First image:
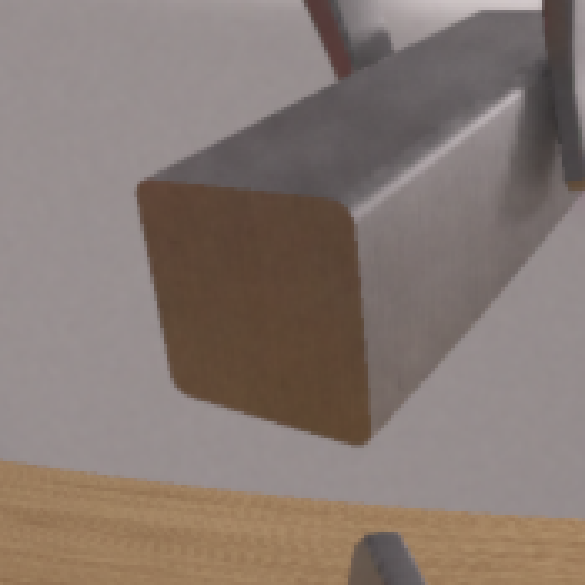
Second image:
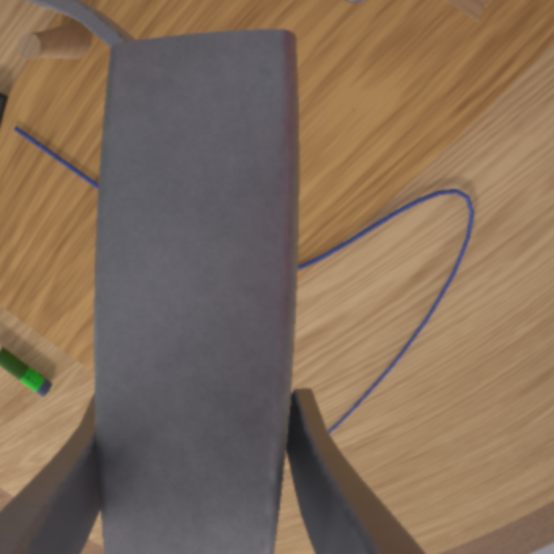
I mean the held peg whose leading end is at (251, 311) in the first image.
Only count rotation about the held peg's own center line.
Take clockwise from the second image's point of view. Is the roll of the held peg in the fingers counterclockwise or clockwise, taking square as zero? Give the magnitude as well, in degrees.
counterclockwise, 12 degrees
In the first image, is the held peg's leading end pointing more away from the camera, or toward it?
toward
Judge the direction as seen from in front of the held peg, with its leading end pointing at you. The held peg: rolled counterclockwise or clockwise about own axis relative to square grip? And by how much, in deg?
clockwise, 12 degrees
